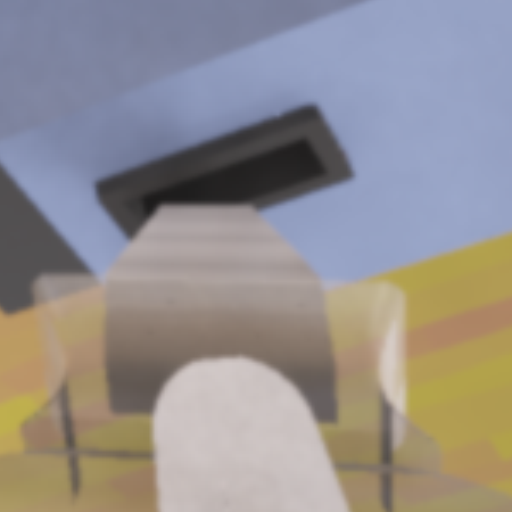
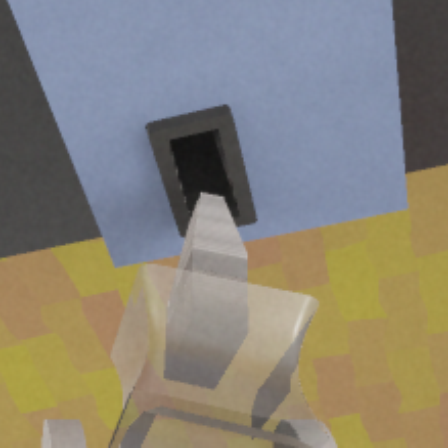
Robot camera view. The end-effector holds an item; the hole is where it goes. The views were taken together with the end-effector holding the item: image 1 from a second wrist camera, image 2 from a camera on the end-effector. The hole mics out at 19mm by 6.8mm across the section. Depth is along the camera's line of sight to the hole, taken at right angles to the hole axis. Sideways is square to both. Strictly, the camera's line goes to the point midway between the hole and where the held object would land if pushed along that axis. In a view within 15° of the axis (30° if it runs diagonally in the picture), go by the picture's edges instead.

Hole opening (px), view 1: (225, 188)
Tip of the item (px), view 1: (207, 217)
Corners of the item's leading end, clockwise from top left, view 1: (161, 205), (251, 206), (252, 229), (163, 227)
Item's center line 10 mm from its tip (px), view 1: (213, 299)
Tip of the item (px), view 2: (205, 210)
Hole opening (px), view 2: (205, 180)
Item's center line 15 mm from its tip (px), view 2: (203, 318)
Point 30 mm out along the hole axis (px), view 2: (270, 396)
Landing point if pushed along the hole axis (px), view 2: (200, 192)
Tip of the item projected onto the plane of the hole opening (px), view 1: (199, 190)
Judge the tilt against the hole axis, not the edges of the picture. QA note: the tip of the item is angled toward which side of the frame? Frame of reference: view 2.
Right
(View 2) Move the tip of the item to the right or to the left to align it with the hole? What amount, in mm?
Right, 1 mm
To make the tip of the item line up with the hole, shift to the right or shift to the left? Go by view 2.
Right
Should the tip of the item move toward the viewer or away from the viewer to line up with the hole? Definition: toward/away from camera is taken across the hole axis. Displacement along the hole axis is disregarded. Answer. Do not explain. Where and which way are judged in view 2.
Toward
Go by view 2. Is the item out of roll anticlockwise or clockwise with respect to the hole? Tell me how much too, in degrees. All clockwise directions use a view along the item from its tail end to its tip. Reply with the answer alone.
Clockwise, 20.0°
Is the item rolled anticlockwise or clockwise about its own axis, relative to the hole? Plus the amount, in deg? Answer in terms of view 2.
Clockwise, 20.0°
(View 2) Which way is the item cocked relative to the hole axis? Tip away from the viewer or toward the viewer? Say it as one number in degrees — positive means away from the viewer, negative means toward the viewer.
-5.3
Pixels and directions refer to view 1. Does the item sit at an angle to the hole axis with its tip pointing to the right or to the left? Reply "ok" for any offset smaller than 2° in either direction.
Right
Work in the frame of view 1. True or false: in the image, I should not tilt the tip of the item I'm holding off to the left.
False
